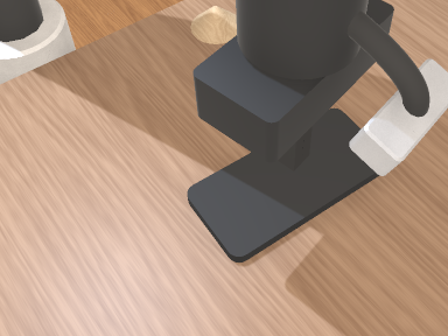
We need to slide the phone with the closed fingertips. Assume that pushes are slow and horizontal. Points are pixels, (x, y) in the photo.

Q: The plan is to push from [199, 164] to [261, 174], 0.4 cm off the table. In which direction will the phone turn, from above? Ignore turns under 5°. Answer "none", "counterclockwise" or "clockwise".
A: counterclockwise
